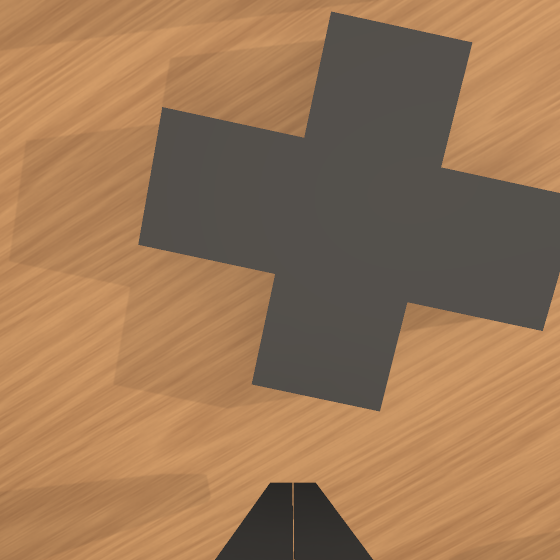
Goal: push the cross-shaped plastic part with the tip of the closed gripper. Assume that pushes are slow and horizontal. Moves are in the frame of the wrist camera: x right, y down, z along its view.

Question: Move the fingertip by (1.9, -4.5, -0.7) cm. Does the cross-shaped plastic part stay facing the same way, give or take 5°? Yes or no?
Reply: No
